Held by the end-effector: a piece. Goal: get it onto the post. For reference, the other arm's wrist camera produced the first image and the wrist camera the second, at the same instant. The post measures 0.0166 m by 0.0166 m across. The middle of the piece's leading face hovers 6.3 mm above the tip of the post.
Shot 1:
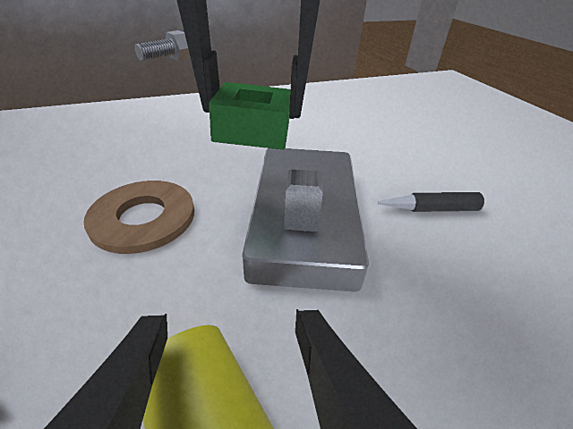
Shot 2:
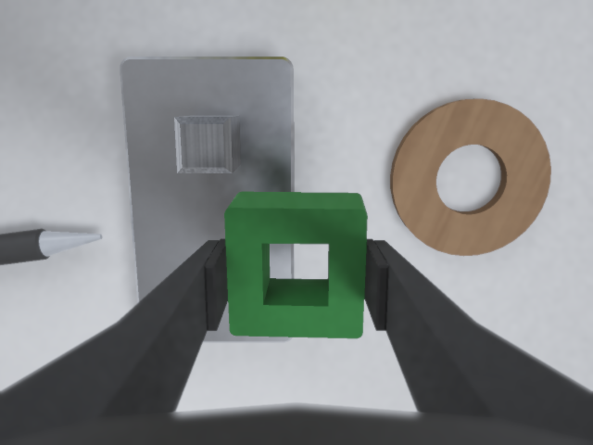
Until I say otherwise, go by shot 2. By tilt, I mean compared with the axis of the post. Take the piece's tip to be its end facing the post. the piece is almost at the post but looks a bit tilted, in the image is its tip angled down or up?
its tip is angled up.

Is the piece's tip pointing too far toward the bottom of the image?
No

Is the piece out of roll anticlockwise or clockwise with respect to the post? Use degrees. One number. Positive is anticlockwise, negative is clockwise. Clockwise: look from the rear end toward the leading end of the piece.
0.0

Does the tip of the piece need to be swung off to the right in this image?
No.

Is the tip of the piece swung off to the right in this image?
Yes.

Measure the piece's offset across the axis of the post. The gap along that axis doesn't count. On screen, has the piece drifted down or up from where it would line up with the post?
Down

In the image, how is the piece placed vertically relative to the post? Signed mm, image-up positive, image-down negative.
-30 mm
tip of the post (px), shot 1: (305, 177)
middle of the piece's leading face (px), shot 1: (253, 131)
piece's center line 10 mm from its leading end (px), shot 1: (253, 112)
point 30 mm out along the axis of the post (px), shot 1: (310, 115)
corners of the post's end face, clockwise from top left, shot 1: (292, 169), (318, 171), (318, 186), (290, 184)
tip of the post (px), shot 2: (202, 146)
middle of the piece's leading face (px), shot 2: (298, 251)
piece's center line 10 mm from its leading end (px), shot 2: (297, 263)
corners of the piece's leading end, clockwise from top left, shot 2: (235, 191), (362, 192), (358, 308), (240, 306)
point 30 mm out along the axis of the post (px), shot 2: (179, 155)
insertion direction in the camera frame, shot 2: [0.00, -0.22, 0.97]
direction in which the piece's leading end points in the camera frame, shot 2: [0.05, -0.29, 0.96]
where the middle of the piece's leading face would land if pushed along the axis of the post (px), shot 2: (298, 245)
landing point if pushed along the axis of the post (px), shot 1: (253, 142)
